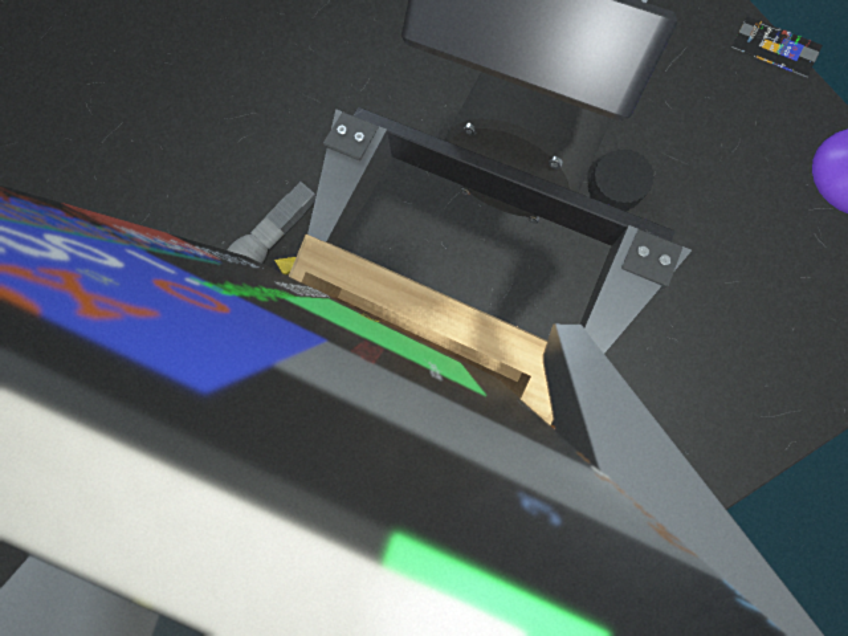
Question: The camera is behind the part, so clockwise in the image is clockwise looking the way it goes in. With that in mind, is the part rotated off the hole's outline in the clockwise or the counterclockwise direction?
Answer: It's rotated off in the clockwise direction.
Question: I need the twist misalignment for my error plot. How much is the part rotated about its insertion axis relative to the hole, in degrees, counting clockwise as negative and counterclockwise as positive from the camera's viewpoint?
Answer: -2°
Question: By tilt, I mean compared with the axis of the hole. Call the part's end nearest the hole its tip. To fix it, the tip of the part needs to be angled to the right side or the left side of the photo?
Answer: It needs to be angled to the right side.
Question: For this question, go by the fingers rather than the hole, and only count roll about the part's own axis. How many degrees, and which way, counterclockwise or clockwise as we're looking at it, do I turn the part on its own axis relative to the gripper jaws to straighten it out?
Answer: 25 degrees counterclockwise
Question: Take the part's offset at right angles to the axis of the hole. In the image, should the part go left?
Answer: No
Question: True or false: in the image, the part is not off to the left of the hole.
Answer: False
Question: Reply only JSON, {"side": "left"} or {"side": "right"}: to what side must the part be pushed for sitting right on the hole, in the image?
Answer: {"side": "right"}
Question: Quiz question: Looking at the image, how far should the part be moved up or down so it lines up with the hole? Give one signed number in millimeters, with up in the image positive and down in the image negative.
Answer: -2.0 mm
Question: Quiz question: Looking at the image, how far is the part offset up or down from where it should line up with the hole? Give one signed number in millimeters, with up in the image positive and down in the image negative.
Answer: +2.0 mm
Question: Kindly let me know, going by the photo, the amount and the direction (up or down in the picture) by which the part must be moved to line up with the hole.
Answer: Down, 2.0 mm
